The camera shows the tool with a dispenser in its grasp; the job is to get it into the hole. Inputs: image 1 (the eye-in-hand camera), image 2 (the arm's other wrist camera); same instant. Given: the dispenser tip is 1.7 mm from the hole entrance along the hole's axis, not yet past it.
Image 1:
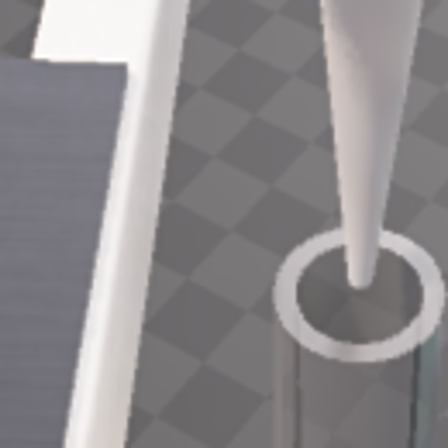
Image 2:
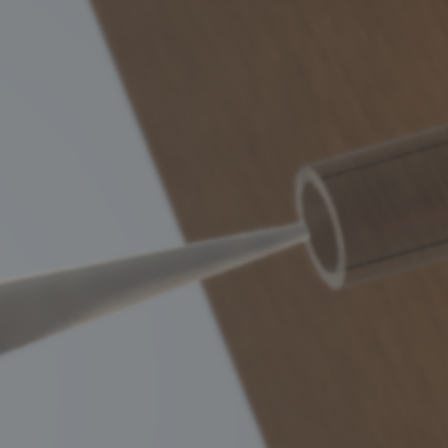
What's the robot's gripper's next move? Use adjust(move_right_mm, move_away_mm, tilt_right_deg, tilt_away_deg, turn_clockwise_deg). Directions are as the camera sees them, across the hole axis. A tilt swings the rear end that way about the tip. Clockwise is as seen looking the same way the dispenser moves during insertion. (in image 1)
adjust(0.0, -0.2, 0, 0, 0)
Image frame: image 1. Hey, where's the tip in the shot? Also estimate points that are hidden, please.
(360, 279)
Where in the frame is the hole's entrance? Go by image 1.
(359, 292)
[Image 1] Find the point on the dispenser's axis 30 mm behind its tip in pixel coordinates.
(369, 60)
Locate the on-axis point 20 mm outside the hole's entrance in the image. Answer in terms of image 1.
(364, 151)
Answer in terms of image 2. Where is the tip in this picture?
(306, 230)
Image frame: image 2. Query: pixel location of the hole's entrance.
(319, 227)
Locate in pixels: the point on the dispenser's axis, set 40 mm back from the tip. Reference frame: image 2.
(22, 310)
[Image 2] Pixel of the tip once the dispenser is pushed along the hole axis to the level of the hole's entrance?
(318, 227)
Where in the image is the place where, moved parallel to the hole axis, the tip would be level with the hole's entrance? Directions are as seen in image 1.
(360, 290)
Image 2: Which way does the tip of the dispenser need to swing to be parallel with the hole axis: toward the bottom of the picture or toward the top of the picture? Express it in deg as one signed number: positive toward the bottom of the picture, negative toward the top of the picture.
-0.1
